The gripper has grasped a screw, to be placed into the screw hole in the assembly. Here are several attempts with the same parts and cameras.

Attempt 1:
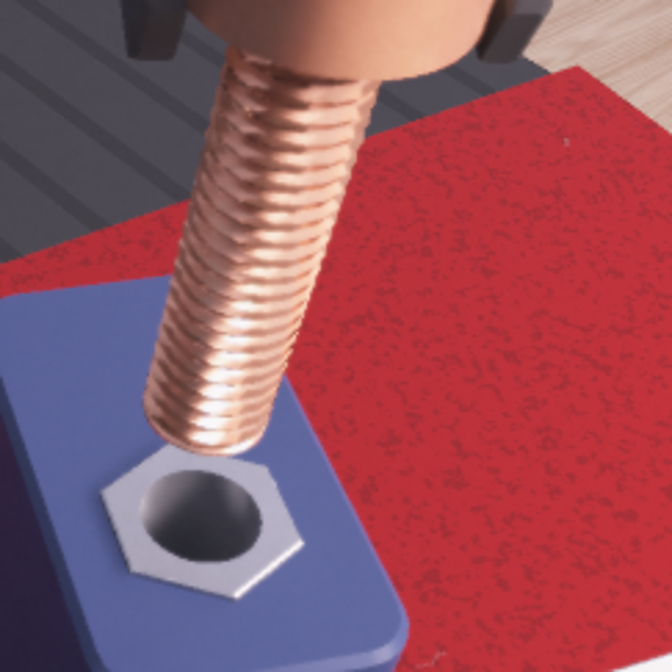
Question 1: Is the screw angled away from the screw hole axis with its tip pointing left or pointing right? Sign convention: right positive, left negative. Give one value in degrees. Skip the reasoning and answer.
-2
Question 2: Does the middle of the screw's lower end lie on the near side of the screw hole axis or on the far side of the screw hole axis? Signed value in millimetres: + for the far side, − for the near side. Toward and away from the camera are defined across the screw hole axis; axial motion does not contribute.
-5.9
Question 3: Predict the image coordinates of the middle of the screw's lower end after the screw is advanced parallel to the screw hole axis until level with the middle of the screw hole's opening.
x=175, y=536
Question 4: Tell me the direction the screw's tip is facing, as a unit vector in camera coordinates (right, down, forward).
[-0.08, 0.66, 0.75]

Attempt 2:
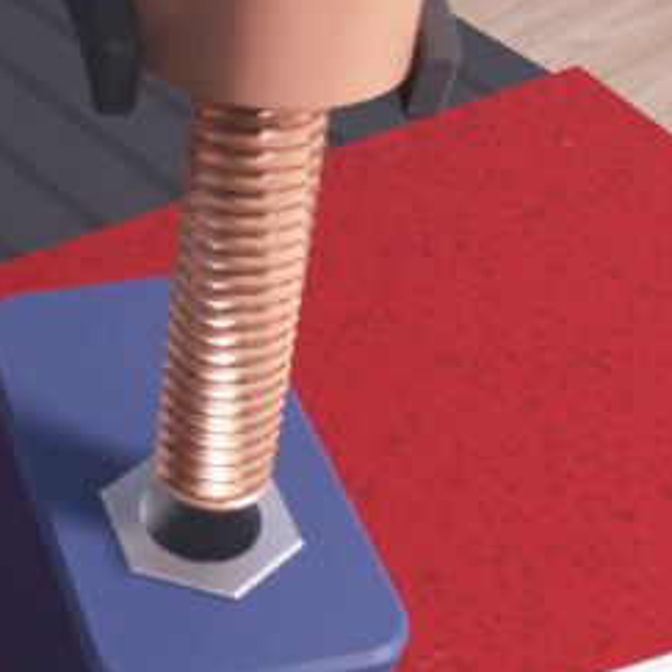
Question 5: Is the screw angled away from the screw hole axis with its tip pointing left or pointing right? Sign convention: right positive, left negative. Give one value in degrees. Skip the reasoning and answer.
5
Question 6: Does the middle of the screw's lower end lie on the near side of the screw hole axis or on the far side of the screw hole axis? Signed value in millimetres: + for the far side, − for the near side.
0.3
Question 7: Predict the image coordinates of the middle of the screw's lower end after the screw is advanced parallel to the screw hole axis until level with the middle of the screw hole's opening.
x=202, y=514
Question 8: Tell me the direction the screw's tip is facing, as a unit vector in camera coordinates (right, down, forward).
[-0.01, 0.79, 0.61]

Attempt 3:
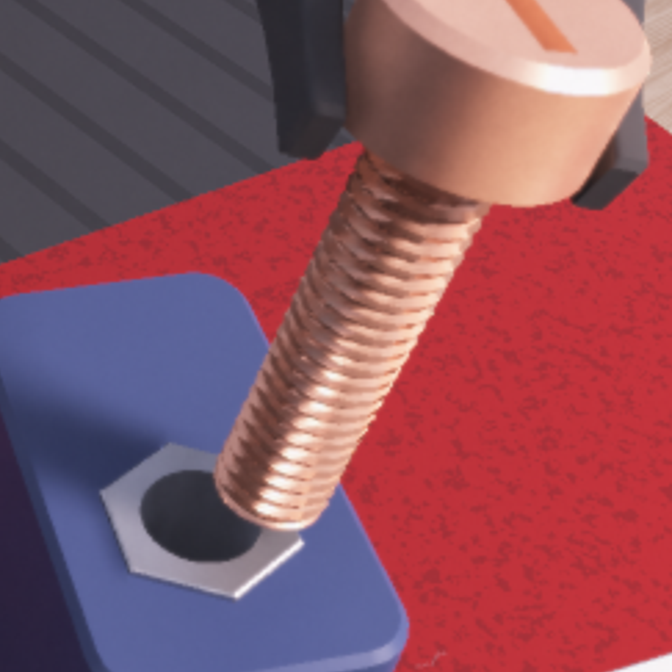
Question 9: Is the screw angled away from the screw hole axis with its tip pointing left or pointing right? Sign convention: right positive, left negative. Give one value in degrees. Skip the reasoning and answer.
-8
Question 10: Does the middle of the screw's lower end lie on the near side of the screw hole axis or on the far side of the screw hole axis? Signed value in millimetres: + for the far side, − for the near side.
4.5
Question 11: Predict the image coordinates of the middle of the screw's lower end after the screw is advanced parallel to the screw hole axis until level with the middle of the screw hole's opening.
x=261, y=510
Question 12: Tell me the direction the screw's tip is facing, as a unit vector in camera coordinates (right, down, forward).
[-0.21, 0.68, 0.70]

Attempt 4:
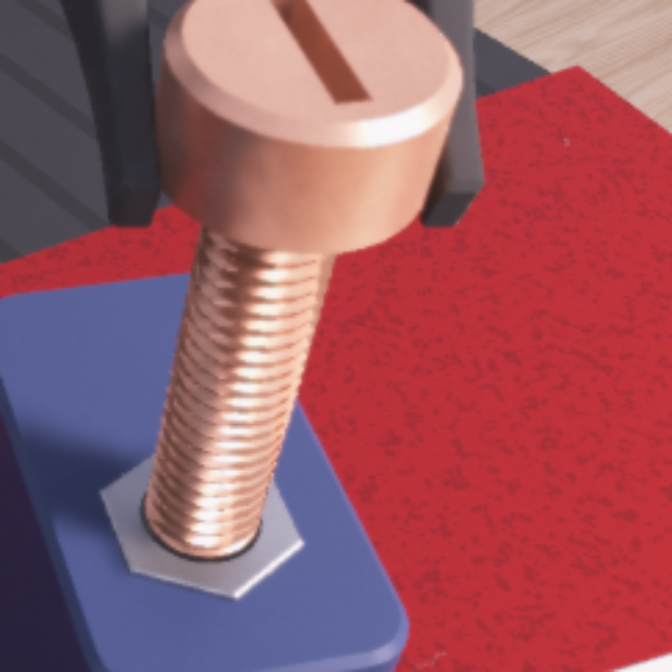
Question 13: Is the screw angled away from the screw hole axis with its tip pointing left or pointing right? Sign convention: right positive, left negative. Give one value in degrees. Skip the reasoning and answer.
0
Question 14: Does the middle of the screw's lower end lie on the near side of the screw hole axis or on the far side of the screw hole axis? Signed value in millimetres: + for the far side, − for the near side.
0.0
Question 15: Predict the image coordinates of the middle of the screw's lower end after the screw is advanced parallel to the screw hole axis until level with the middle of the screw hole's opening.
x=201, y=515
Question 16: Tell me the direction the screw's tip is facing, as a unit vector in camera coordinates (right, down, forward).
[-0.04, 0.66, 0.75]

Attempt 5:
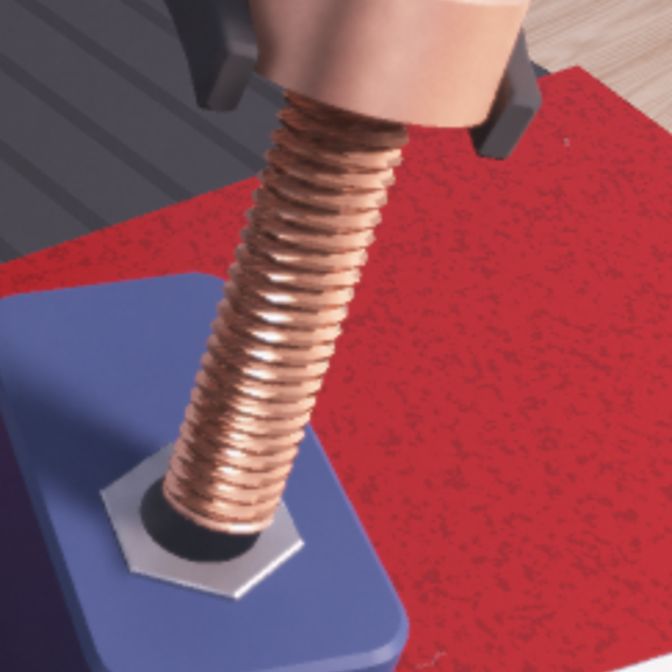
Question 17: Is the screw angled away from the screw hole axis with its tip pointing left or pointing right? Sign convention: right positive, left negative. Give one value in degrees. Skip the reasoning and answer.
-4
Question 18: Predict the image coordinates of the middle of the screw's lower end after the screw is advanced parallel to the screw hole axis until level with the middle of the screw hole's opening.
x=213, y=516
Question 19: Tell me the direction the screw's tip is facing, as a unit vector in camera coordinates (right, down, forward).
[-0.20, 0.84, 0.50]

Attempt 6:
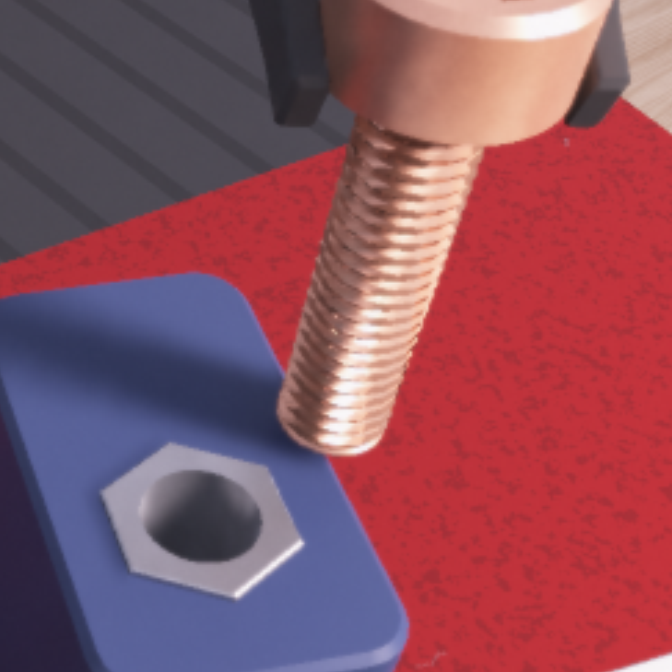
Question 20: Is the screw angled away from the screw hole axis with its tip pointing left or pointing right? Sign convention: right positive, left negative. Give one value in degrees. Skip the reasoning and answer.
0
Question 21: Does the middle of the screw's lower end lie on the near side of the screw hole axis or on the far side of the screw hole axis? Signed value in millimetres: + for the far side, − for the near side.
29.3
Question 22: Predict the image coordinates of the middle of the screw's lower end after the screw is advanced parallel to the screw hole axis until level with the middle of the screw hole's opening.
x=328, y=424
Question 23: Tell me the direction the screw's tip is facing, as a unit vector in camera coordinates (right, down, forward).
[-0.04, 0.66, 0.75]
